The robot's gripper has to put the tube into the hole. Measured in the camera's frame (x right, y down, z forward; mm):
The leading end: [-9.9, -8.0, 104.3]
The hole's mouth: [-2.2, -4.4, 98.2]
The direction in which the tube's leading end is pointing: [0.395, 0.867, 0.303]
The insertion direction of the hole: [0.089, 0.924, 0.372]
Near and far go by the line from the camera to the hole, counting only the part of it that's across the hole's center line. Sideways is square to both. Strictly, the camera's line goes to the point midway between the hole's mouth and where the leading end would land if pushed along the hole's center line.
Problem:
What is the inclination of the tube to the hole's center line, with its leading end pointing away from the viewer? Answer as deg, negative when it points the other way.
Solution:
-4
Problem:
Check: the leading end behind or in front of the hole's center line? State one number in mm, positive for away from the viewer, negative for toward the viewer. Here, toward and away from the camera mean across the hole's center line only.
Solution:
+7.7
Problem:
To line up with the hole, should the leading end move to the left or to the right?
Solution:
right
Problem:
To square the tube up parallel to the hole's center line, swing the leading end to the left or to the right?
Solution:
left
